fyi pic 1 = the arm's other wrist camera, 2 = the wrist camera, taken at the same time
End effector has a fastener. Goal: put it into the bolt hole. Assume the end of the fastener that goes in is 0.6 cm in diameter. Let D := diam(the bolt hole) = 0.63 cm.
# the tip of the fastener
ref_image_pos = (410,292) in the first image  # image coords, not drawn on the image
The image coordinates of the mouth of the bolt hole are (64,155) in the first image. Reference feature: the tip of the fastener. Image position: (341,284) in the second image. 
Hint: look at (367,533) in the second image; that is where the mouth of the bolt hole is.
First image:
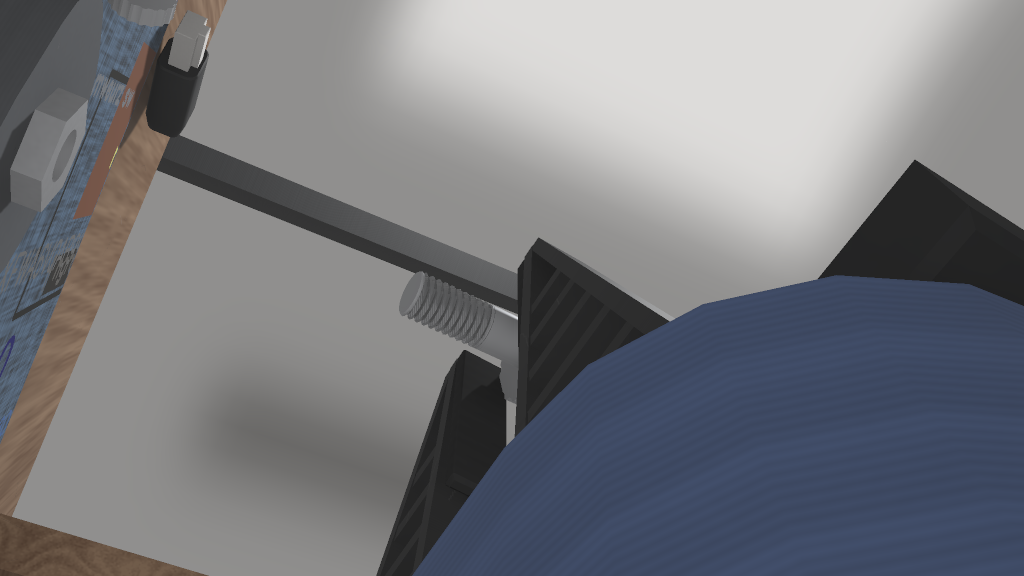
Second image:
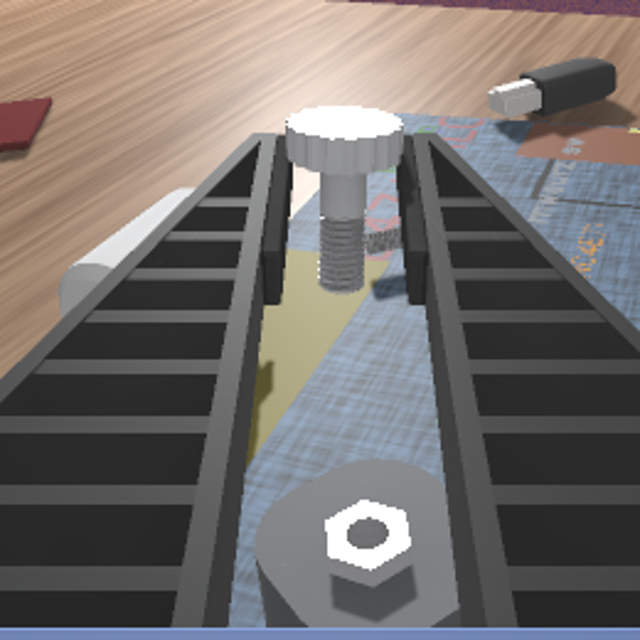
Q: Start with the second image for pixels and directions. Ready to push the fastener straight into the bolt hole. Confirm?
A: Not yet. Swing the fastener's tail end 6.6° to the left and 5.0° nearer to the camera, pivoting on its tip. Then slide it straight in.
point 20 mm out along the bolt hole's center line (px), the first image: (240,225)
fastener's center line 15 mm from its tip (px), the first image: (514,340)
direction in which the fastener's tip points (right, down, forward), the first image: [-0.83, -0.41, -0.37]
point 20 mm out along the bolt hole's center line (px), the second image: (355,419)
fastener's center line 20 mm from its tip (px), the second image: (344,135)
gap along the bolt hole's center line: 41.1 mm
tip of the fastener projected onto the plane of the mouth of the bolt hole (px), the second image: (367,533)
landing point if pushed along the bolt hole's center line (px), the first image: (64,156)
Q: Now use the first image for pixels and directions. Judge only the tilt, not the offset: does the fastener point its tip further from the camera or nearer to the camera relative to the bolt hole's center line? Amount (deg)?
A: nearer, 7.6°
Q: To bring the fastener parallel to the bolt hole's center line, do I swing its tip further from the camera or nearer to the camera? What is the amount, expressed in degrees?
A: further, 7.6°
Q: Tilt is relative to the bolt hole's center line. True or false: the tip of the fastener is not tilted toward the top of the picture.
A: False
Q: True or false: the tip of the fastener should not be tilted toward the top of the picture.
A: True
